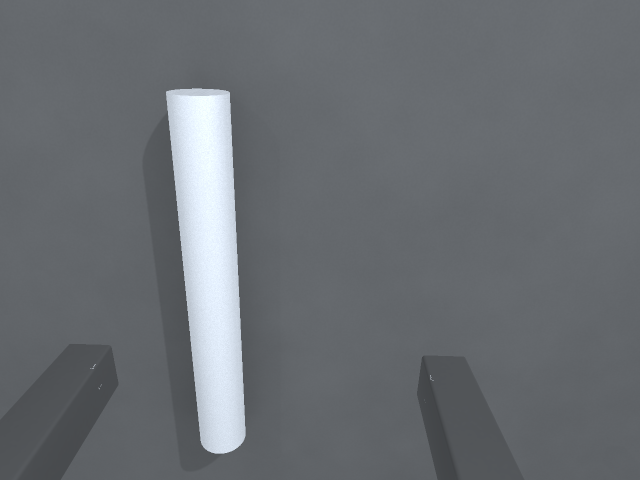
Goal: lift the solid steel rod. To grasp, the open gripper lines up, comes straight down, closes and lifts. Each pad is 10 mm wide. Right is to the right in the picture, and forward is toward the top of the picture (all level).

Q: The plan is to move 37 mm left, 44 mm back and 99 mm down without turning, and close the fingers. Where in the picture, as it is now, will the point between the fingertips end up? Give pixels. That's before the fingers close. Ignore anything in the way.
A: (213, 298)

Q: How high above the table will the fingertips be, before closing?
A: 7 mm

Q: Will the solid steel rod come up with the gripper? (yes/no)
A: yes
